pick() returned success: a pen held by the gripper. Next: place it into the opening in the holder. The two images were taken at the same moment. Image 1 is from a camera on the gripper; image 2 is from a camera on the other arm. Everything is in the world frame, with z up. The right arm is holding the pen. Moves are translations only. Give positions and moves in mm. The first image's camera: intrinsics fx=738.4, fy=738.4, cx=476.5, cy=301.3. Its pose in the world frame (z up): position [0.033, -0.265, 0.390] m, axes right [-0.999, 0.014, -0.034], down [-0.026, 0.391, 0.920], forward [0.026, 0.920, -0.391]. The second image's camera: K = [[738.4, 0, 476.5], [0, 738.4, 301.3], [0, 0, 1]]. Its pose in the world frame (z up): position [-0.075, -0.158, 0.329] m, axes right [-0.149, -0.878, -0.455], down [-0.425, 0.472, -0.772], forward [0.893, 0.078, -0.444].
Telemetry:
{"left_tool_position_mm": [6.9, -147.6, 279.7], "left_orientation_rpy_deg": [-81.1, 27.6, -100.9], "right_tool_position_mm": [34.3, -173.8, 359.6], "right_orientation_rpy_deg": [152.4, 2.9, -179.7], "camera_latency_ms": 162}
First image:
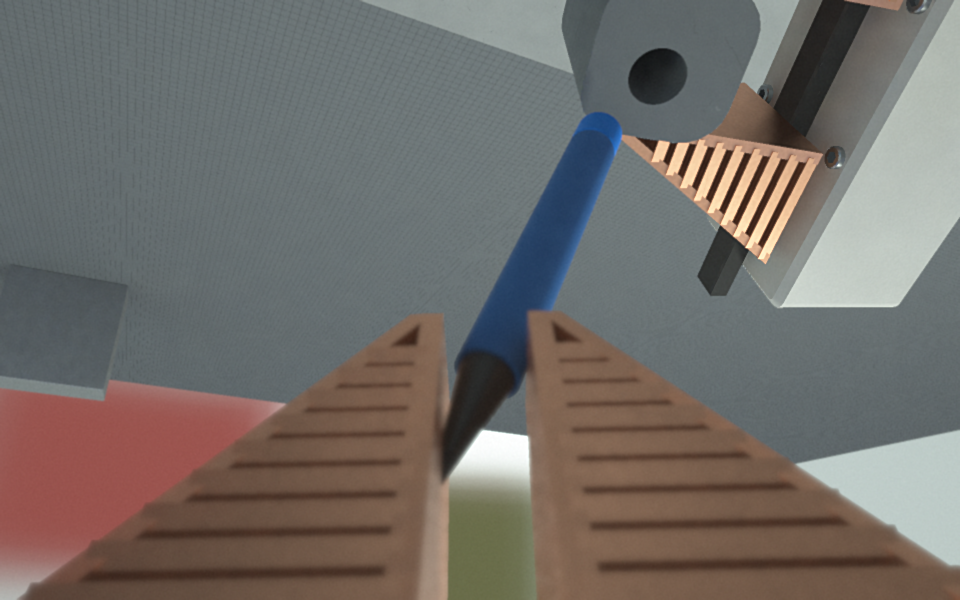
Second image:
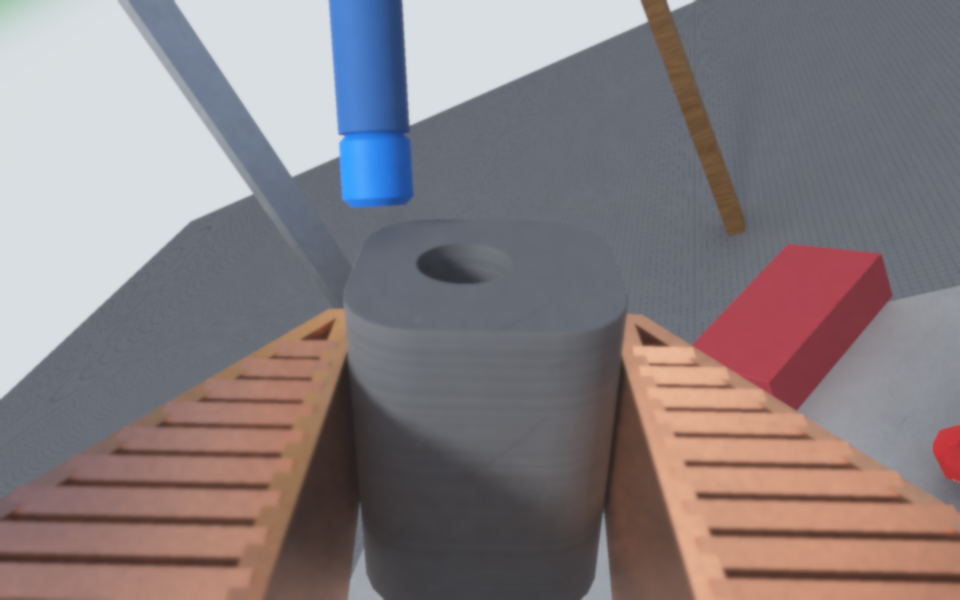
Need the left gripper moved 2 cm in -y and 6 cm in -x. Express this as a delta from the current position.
[-60.0, -20.0, 0.0]
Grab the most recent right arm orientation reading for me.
[152.4, 2.9, -179.7]
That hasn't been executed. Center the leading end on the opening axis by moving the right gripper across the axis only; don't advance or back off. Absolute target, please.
[24.0, -181.9, 354.9]
